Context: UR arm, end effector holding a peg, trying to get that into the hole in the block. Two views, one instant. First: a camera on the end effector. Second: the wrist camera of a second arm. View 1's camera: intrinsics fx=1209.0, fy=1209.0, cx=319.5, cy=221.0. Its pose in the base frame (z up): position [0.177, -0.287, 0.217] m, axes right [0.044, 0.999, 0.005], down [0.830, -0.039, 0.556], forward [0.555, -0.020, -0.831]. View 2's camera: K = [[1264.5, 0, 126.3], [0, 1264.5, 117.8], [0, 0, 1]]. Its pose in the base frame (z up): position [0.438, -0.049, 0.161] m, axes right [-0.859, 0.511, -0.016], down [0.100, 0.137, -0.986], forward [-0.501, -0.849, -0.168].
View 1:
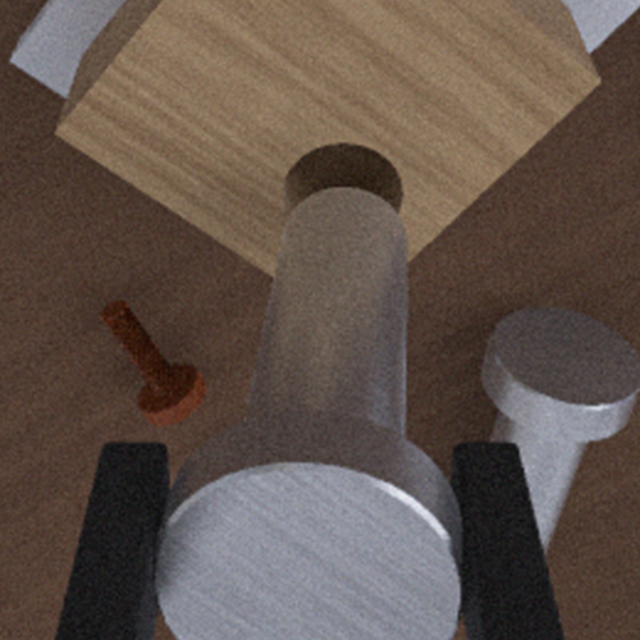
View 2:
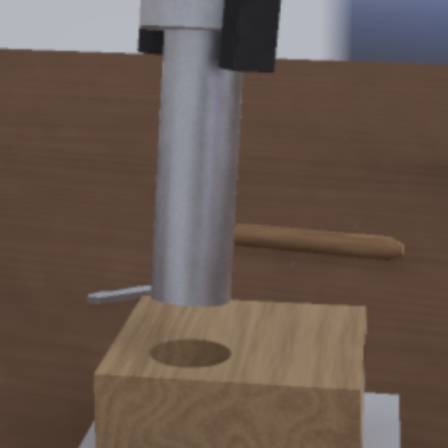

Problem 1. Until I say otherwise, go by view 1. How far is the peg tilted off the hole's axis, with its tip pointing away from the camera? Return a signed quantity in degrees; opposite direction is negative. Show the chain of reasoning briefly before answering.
Tip at (344, 243)
50 mm back along its center line: (322, 451)
If it were straight, that would be at (354, 491)
The difference has a component of 37.5 px nearer to the camera
At about 6.28 px/mm, that's 37.5 / 6.28 = 6.0 mm
Its rear end leans asin(6.0 / 50) = 7° that way, so its tip points further from the camera
Answer: 7

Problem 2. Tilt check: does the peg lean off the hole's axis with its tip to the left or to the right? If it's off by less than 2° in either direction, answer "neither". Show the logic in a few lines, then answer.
Tip at (344, 243)
50 mm back along its center line: (322, 451)
If it were straight, that would be at (354, 491)
The difference has a component of 30.7 px to the left
At about 8.77 px/mm, that's 30.7 / 8.77 = 3.5 mm
Its rear end leans asin(3.5 / 50) = 4° that way, so its tip points to the right
Answer: right
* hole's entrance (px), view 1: (342, 195)
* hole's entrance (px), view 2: (190, 353)
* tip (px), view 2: (190, 298)
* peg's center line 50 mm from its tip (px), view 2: (201, 85)
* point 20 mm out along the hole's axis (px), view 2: (189, 271)
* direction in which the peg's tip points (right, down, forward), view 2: [-0.05, 1.00, 0.05]
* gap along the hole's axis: 13.3 mm
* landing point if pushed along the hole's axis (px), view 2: (190, 353)
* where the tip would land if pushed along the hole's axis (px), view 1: (343, 195)

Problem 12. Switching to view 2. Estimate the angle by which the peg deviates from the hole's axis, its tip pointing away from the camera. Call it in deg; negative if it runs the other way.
-7

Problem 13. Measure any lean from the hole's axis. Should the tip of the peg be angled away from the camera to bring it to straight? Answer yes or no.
yes
